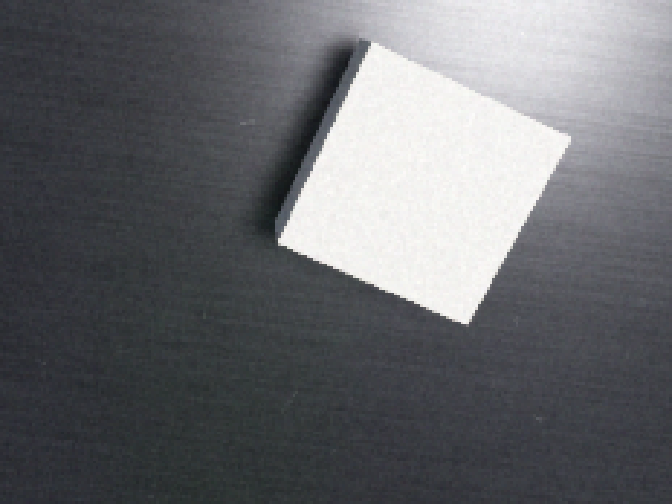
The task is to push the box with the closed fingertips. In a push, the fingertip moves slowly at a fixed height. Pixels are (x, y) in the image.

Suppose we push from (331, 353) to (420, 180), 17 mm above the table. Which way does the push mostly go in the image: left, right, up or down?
up

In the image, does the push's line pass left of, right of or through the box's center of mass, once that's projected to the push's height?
Through it

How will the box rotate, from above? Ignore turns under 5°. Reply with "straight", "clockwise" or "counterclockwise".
straight
